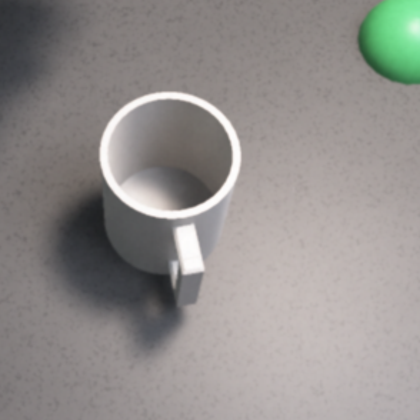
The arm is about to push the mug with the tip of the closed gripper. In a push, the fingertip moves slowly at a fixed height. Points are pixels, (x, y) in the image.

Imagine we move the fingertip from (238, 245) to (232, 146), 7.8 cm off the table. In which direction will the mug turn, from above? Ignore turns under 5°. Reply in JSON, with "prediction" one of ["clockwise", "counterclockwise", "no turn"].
{"prediction": "counterclockwise"}
